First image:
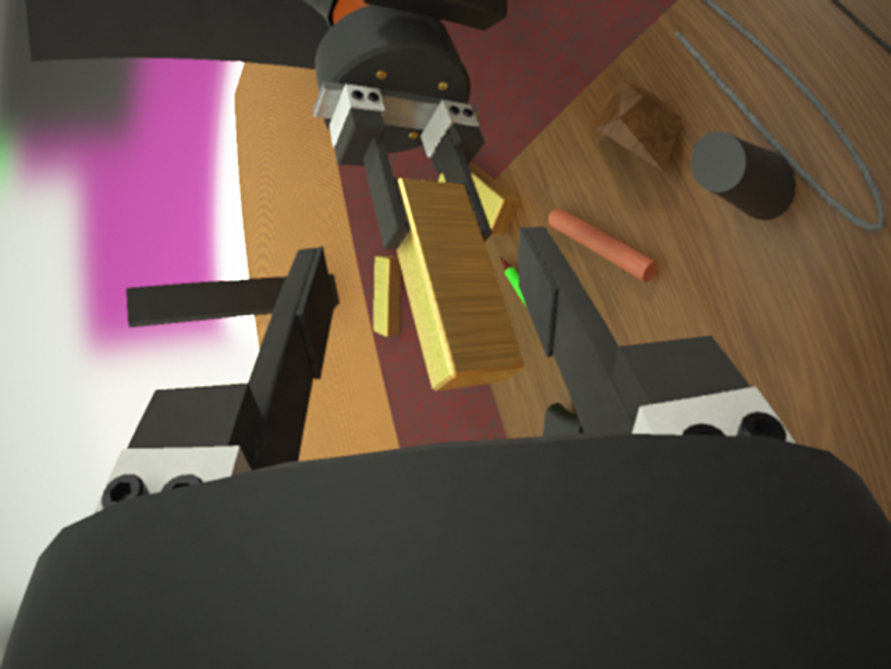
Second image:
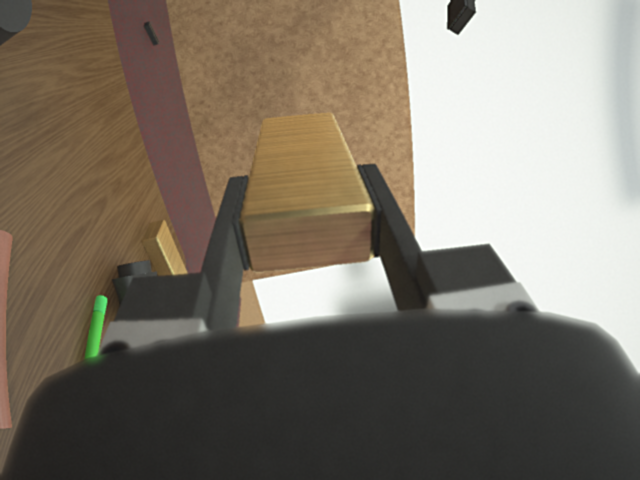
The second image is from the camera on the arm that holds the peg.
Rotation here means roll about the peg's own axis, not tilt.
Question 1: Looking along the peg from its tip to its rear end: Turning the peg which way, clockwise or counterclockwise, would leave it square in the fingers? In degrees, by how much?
0°
